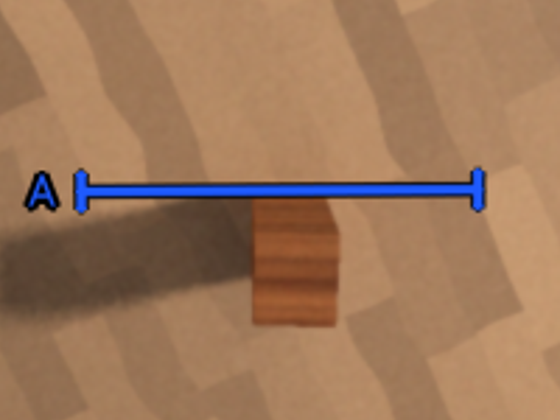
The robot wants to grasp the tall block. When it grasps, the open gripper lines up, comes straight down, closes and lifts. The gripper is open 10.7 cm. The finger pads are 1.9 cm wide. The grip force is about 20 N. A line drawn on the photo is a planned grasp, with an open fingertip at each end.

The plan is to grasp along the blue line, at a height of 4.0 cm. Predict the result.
It's held firmly, and lifts cleanly.
